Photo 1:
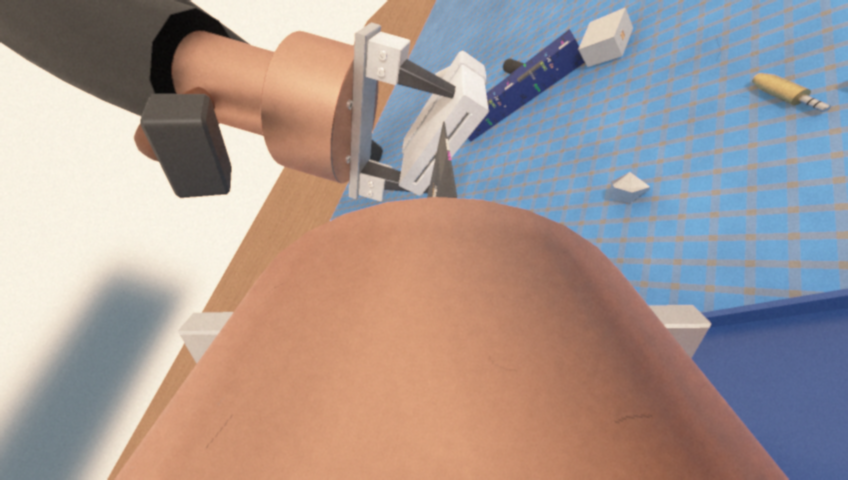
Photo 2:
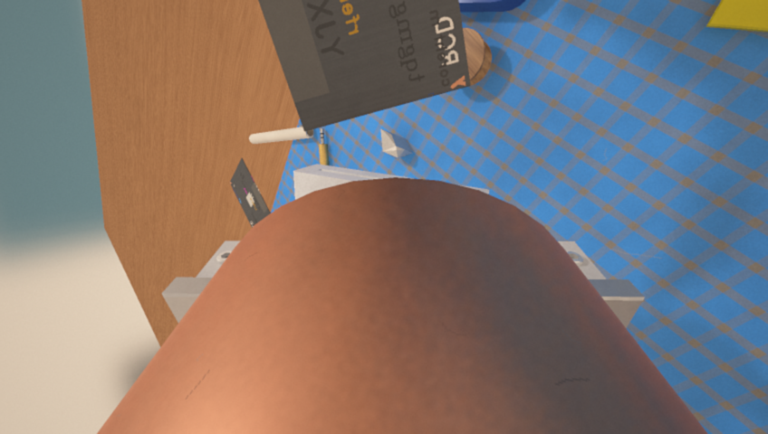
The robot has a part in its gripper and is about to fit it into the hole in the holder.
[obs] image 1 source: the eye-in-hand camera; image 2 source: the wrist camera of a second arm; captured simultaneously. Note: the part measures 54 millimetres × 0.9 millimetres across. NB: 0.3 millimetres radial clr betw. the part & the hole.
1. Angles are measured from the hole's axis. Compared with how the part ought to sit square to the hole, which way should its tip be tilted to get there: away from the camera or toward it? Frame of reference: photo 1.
Toward it

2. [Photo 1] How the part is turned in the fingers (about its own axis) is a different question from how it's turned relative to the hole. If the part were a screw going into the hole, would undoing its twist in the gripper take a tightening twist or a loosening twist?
It would take a loosening twist of 12.8 degrees.

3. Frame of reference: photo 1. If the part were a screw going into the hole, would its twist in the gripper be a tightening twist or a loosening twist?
It would be a tightening twist of 12.8 degrees.

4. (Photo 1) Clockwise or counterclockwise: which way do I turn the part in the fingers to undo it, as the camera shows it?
counterclockwise

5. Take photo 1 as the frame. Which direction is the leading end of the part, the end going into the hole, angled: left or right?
left

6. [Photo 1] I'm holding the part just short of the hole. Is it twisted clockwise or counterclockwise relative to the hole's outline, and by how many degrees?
Counterclockwise, 21.1 degrees.

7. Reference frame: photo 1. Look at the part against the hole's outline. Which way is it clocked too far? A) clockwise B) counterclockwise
B

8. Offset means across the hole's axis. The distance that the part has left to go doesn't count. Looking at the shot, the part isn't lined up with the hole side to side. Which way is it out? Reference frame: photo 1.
Left

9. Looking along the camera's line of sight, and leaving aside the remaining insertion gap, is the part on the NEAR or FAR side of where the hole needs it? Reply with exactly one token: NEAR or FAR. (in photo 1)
NEAR
